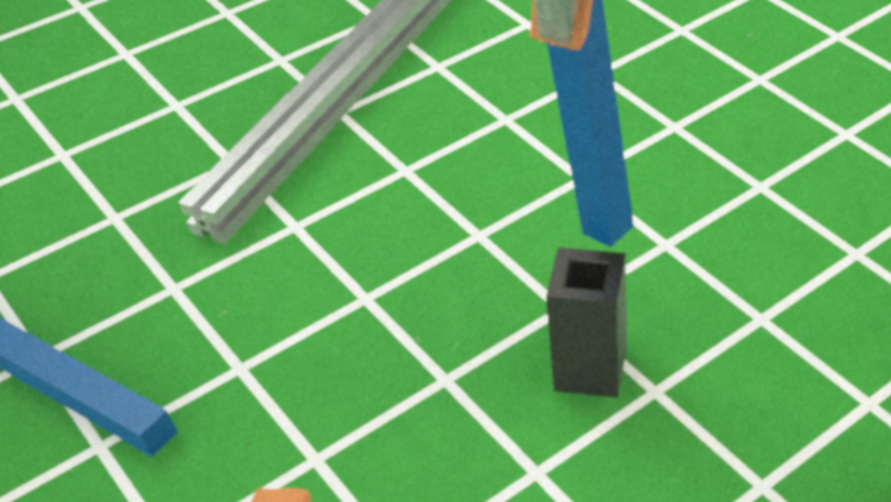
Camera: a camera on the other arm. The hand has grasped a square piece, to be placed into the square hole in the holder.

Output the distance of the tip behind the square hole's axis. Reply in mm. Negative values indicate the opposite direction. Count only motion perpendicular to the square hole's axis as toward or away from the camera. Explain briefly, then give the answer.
Tip at [608, 229], square hole at [586, 274]
Gap along the axis ≈ 4.3 mm
Pushed straight in, it lands at [608, 245]
Its miss has a component of 28.2 px away from the viewer
Scale that way ≈ 3.46 px/mm
Offset = 28.2 / 3.46 = 8.2 mm
Answer: +8.2
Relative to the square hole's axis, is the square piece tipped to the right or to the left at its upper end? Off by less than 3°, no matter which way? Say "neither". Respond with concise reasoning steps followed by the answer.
Tip at [608, 229]
30 mm back along its center line: [588, 106]
If it were straight, that would be at [605, 107]
The difference has a component of 17.5 px to the left
At about 5.52 px/mm, that's 17.5 / 5.52 = 3.2 mm
Its upper end leans asin(3.2 / 30) = 6° that way, so its tip points to the right
Answer: left
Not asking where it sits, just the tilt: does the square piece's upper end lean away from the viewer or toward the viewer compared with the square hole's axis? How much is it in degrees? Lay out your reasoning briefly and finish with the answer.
If it were straight, the square piece would be seen about 47° from end-on
It's seen about 48° from end-on
Its upper end leans 48 - 47 = 1° away from the viewer, so its tip points toward the viewer
Answer: 1° away
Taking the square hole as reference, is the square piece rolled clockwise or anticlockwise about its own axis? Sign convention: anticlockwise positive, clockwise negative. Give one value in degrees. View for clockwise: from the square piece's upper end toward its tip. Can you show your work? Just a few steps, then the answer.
Across its tip, its midline runs from [596, 240] to [619, 219]
Matched to the square hole, that would run from [605, 242] to [610, 217]
So it's rolled about 31° clockwise
Answer: -31
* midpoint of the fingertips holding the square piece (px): [570, 9]
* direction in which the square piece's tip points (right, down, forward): [0.11, 0.64, 0.76]
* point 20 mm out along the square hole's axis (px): [583, 198]
